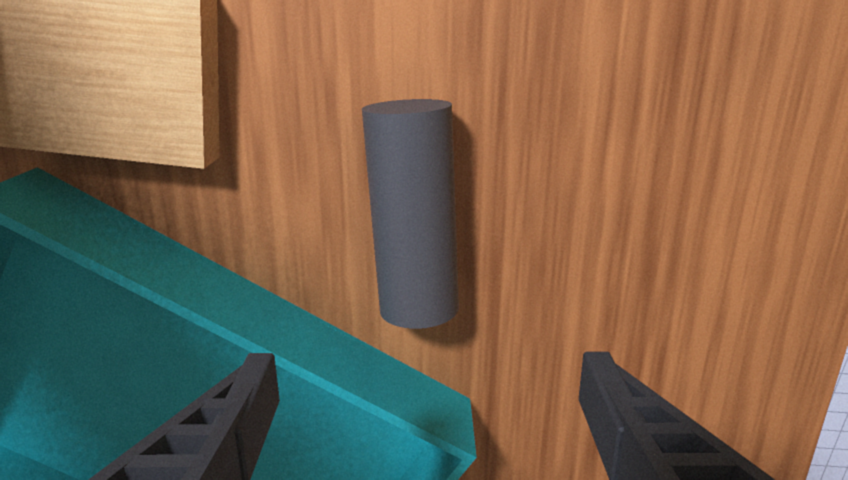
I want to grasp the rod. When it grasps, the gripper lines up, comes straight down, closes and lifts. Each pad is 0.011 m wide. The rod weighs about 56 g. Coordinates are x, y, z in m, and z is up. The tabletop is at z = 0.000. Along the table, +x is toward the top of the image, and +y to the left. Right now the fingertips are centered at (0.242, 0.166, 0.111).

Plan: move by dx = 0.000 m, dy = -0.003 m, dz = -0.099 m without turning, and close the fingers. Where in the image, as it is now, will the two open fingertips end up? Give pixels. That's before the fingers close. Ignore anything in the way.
(346, 227) and (526, 226)

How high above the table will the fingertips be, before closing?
0.013 m

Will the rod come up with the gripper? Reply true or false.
true
